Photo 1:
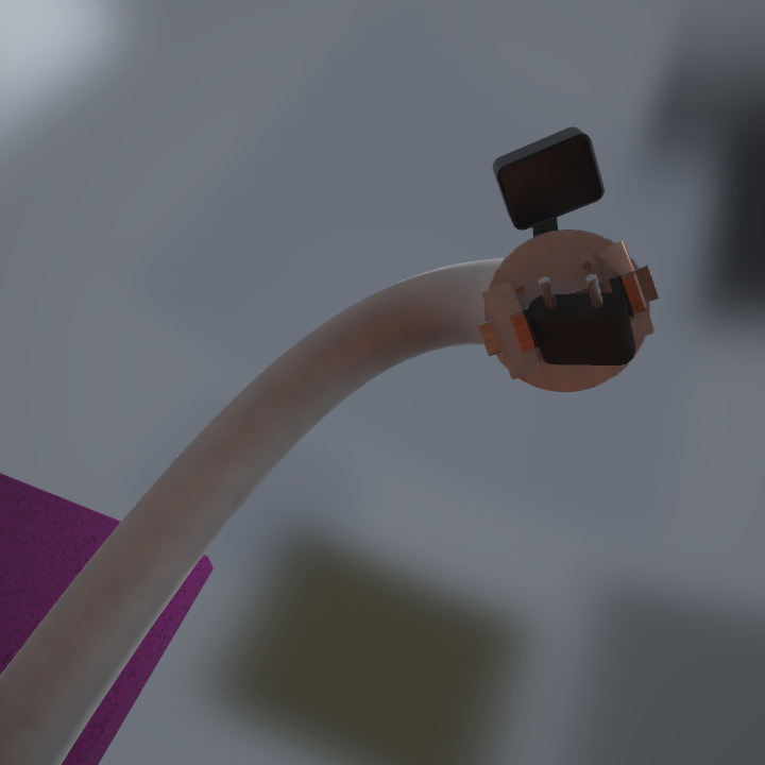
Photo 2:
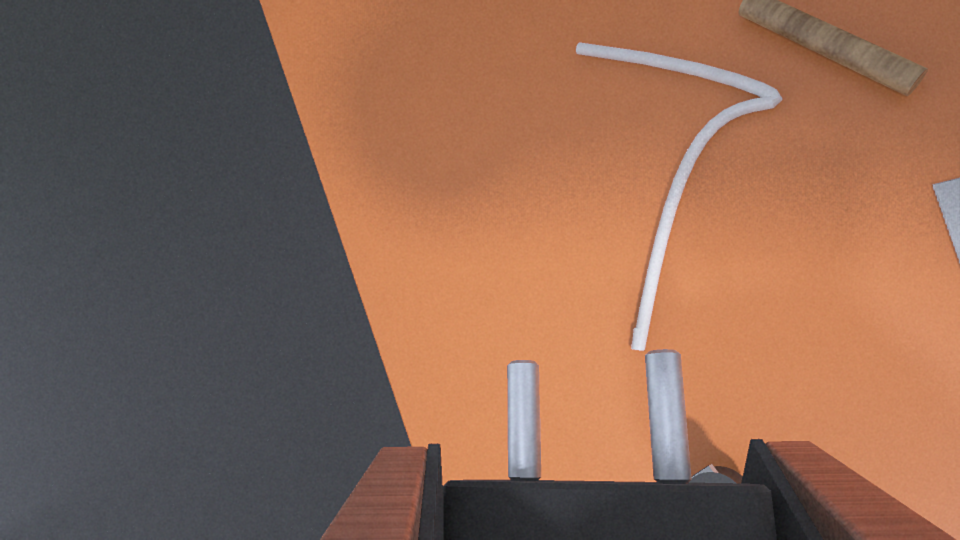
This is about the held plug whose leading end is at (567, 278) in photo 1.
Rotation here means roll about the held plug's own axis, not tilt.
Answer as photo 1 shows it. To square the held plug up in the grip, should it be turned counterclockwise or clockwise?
counterclockwise
